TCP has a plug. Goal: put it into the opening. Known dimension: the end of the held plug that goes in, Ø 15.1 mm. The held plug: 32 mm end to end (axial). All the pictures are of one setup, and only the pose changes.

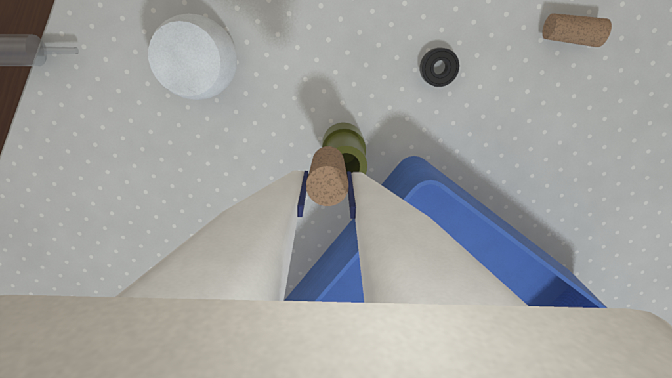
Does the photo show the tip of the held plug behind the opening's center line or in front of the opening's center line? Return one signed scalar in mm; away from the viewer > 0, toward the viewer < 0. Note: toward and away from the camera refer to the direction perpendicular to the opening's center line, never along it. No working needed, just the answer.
-14.2
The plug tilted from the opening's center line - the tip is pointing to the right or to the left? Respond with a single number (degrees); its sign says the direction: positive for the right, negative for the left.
0
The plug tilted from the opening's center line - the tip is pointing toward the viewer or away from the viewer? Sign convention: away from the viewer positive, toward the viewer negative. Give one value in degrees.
0
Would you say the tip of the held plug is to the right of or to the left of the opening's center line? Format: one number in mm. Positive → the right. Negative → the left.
-8.6
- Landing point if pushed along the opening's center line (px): (328,142)

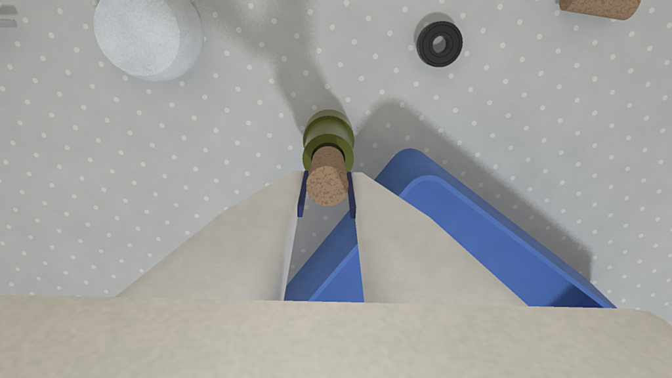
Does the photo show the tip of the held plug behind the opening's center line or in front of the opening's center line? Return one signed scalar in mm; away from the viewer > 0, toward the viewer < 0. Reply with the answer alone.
0.0
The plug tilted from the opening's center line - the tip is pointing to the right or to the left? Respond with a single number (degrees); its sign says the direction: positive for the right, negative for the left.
0
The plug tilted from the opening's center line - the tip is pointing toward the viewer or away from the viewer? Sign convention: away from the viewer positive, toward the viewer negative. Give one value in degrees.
0
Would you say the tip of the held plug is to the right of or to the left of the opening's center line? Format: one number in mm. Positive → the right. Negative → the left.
0.0
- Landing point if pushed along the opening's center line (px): (328,159)

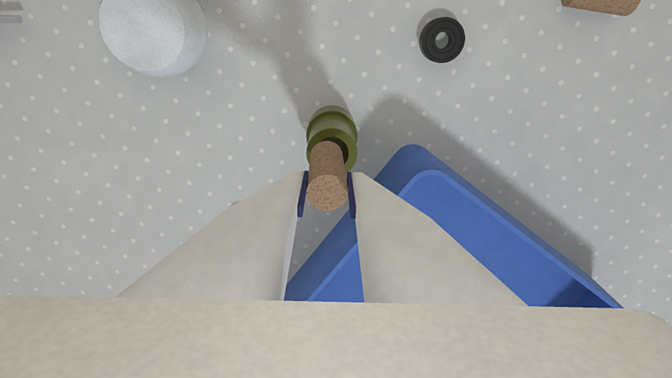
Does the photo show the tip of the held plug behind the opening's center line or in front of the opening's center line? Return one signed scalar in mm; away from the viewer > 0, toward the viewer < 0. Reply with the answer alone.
-0.9
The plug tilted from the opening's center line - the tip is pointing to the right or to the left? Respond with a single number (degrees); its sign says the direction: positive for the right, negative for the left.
-2
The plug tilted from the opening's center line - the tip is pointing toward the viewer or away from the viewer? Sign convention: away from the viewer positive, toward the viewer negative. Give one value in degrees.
-10
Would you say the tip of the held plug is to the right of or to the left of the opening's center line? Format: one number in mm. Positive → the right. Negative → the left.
-2.4
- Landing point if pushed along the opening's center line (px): (326,151)

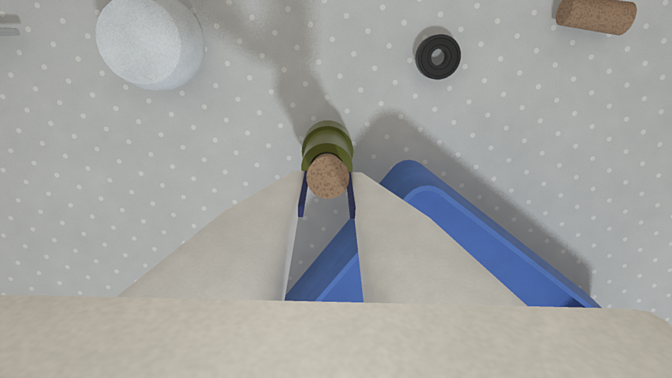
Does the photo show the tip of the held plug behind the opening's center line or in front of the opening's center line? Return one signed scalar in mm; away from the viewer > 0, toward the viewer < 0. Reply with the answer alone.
-0.2
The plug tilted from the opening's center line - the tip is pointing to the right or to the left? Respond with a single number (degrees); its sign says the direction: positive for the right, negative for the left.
-1
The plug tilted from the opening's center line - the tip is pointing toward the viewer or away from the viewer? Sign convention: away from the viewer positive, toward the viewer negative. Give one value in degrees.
+10
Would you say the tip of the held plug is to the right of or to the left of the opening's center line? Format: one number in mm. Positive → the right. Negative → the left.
+0.1
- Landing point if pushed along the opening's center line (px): (327,168)

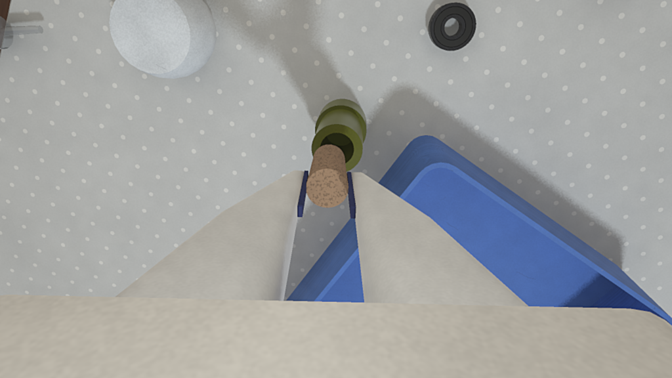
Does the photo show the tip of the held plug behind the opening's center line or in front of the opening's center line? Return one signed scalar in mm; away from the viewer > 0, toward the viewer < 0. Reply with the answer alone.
+3.5
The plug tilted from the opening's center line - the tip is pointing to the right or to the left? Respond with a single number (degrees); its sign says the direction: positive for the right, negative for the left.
-3
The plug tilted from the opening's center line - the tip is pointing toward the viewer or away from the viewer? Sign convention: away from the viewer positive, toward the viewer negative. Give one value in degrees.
-1
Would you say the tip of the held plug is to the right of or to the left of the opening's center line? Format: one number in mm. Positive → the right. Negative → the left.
-2.5
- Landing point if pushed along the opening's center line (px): (330,155)

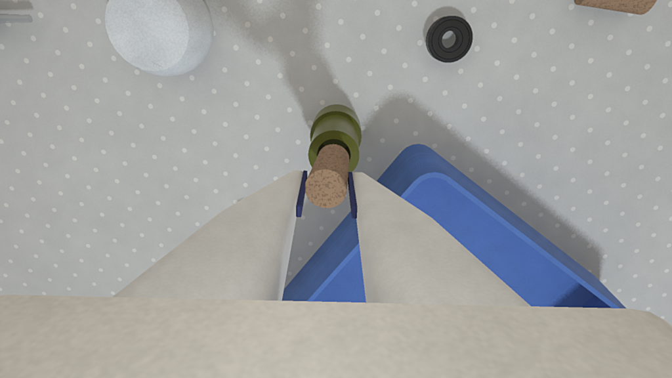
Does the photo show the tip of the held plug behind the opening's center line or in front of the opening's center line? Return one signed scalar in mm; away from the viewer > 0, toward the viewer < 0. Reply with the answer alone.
0.0
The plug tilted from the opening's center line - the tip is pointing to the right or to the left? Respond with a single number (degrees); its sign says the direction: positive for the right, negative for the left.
+3
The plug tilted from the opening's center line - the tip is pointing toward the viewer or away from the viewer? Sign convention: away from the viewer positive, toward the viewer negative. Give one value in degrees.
-3
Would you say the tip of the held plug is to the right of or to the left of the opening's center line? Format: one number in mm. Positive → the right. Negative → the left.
+0.1
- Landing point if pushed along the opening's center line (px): (333,155)

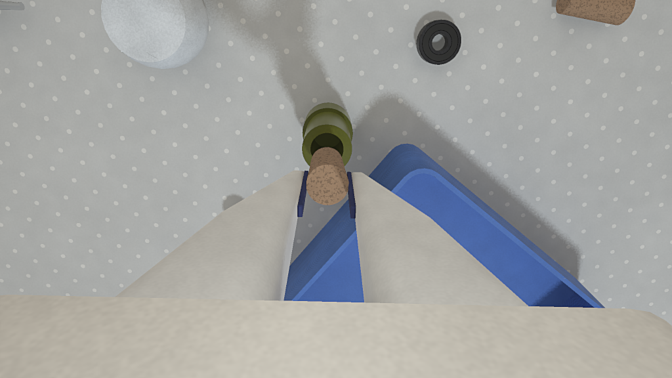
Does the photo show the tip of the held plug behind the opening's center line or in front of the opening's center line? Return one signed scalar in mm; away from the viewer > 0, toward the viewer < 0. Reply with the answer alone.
+3.5
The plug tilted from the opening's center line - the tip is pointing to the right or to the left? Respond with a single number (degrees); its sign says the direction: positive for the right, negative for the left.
-1
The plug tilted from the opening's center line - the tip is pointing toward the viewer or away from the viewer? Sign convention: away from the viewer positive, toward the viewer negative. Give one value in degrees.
+2
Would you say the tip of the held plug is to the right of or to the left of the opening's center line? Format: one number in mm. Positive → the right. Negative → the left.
+0.2
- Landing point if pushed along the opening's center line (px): (327,156)

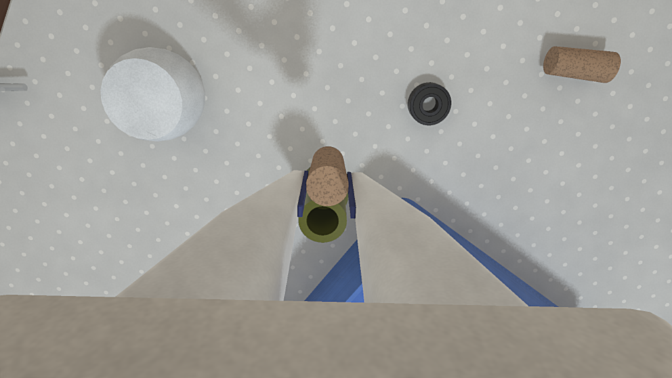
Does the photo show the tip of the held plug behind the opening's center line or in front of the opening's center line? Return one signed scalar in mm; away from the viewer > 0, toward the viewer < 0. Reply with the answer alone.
-31.2
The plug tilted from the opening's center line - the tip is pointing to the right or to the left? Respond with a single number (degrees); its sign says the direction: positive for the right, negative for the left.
0
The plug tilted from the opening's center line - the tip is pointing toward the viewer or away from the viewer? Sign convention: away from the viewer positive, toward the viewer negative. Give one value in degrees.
0
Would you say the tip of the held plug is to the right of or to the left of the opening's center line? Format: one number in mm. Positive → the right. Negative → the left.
+1.4
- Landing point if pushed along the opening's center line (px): (328,159)
